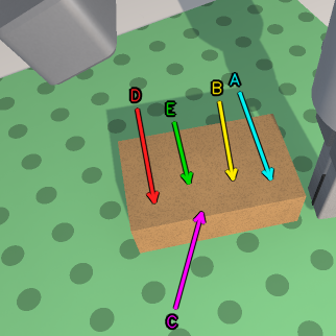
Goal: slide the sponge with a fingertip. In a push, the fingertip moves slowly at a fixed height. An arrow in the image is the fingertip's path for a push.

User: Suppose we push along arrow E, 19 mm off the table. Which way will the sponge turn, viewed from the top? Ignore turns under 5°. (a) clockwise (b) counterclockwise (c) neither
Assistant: b
